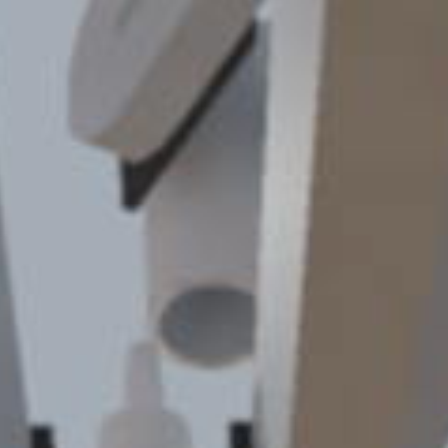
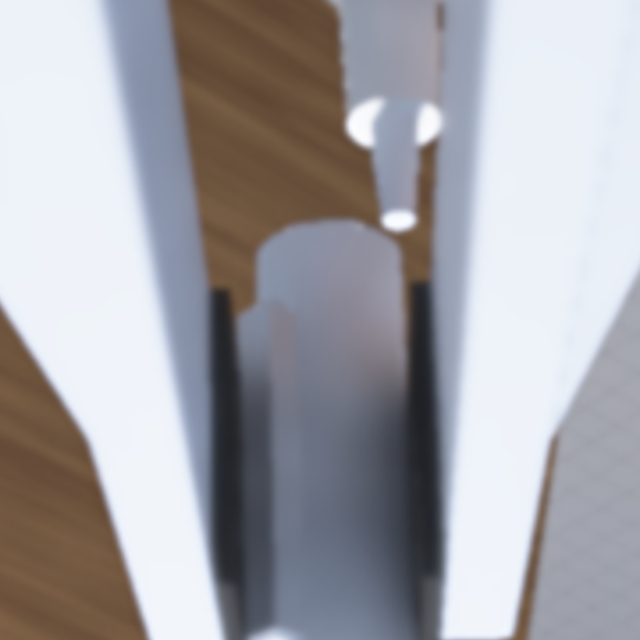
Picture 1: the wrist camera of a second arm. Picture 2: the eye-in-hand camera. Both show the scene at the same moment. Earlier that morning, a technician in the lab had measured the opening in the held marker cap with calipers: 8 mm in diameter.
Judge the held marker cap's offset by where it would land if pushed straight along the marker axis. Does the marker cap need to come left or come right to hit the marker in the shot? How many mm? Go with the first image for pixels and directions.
Left, 5 mm
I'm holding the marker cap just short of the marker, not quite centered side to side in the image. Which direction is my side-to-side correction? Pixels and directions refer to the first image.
Leftward.
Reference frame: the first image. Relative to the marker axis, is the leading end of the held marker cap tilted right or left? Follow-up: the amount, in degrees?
0°
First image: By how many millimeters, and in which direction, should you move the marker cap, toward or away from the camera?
1 mm toward the camera
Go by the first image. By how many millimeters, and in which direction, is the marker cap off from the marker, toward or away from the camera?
1 mm away from the camera
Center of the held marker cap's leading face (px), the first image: [213, 325]
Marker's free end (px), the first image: [142, 351]
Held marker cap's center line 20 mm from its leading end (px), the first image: [205, 135]
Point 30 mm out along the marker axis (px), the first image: [136, 68]
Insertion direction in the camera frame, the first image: [0.02, 0.81, -0.58]
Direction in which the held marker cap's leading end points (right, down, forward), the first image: [0.02, 0.81, -0.58]
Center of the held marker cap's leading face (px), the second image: [328, 255]
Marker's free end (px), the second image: [398, 220]
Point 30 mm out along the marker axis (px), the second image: [417, 618]
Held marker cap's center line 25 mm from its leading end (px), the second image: [339, 590]
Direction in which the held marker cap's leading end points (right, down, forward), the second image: [-0.04, -0.93, 0.37]
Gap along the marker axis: 3 mm
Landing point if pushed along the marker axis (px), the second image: [327, 212]
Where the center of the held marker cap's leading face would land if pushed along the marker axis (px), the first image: [215, 360]
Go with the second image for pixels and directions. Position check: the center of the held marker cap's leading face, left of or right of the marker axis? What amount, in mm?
Left, 5 mm
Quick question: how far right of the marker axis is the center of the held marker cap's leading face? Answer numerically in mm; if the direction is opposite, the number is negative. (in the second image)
-5
